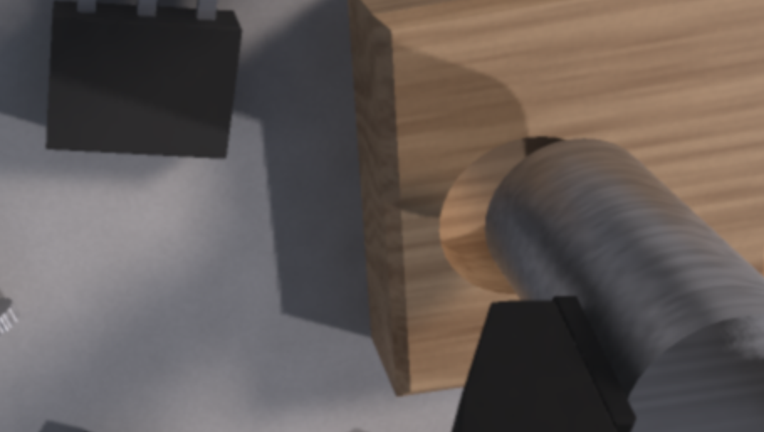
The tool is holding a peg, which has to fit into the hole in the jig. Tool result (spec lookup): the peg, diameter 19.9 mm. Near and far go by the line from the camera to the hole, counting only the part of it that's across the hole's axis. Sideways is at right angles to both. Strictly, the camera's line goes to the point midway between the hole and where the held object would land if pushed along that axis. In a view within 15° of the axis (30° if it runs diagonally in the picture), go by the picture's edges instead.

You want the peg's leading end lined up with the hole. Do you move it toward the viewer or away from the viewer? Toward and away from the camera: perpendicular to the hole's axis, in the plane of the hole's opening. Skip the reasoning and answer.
away
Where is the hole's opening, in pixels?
[526, 217]
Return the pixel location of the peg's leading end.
[568, 216]
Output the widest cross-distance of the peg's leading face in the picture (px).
176
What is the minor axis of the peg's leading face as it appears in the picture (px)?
141
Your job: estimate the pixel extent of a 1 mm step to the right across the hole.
8.0
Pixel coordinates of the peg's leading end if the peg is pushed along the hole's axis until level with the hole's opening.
[531, 173]
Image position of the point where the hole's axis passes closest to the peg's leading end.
[561, 263]
